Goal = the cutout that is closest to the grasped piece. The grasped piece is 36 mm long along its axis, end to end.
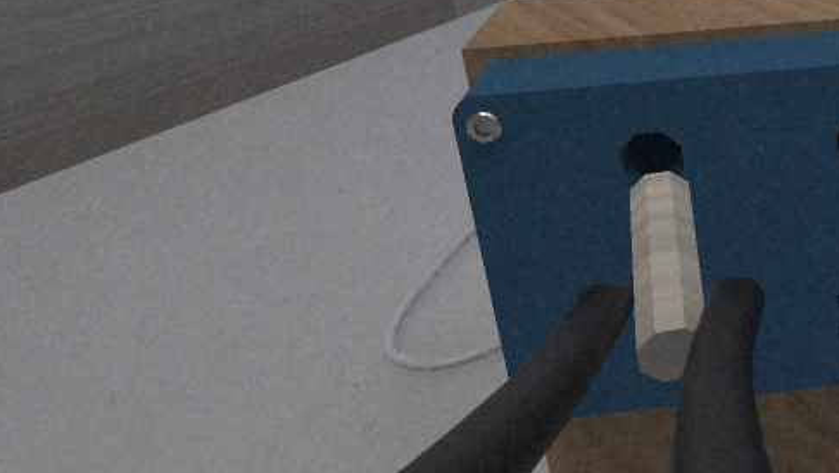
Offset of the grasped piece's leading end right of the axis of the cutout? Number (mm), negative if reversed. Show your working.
Tip at (660, 195), cutout at (652, 161)
Gap along the axis ≈ 15.1 mm
Pushed straight in, it lands at (665, 159)
Its miss has a component of 13.3 px right
Scale that way ≈ 5.53 px/mm
Offset = 13.3 / 5.53 = 2.4 mm
Final answer: +2.4

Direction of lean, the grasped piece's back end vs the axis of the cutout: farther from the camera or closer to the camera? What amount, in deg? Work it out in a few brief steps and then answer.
If it were straight, the grasped piece would be seen about 27° from end-on
It's seen about 38° from end-on
Its back end leans 38 - 27 = 11° farther from the camera, so its tip points closer to the camera
Final answer: 11 deg farther

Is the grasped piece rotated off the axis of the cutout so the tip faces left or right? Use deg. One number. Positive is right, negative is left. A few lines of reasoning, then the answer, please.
Tip at (660, 195)
30 mm back along its center line: (671, 324)
If it were straight, that would be at (647, 291)
The difference has a component of 28.9 px right
At about 7.19 px/mm, that's 28.9 / 7.19 = 4.0 mm
Its back end leans asin(4.0 / 30) = 8° that way, so its tip points left
Final answer: -8

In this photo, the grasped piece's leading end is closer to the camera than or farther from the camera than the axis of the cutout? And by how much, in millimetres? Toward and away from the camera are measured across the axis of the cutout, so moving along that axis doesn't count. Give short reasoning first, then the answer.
Tip at (660, 195), cutout at (652, 161)
Gap along the axis ≈ 15.1 mm
Pushed straight in, it lands at (665, 159)
Its miss has a component of 3.5 px closer to the camera
Scale that way ≈ 4.95 px/mm
Offset = 3.5 / 4.95 = 0.7 mm
Final answer: 0.7 mm closer

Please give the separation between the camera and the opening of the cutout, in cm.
17.5 cm
